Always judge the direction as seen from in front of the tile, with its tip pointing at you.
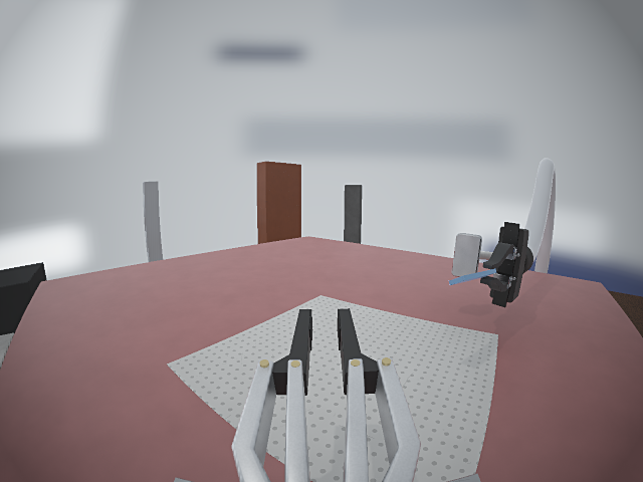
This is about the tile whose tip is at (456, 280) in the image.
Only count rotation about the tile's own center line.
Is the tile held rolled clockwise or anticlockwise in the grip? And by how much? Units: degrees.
Anticlockwise, 30°
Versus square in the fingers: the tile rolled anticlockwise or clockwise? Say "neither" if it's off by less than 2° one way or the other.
Anticlockwise
